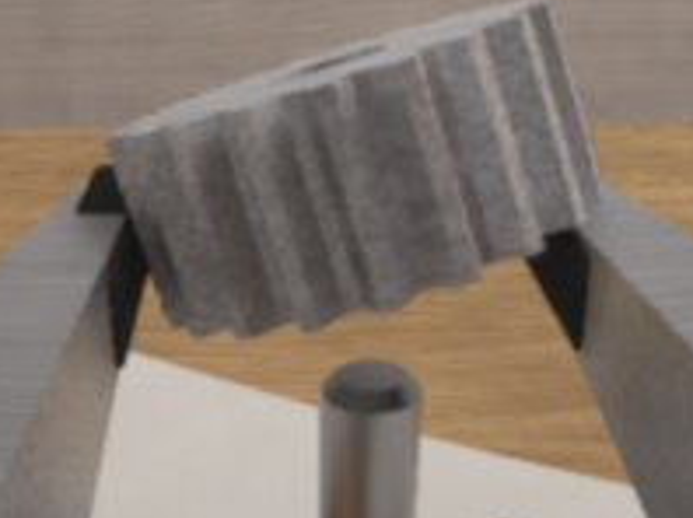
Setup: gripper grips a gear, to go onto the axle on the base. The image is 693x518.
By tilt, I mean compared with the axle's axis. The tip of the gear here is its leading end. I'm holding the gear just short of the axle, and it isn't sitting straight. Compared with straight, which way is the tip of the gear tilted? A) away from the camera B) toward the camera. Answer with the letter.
B
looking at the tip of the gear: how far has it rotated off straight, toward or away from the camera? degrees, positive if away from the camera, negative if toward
-6°
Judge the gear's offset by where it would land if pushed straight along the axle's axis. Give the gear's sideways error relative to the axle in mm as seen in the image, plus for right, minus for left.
+0.9 mm
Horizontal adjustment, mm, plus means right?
-0.9 mm
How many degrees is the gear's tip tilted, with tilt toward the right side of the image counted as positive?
18°
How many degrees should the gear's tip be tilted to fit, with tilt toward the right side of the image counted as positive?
-18°
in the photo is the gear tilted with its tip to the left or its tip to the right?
right
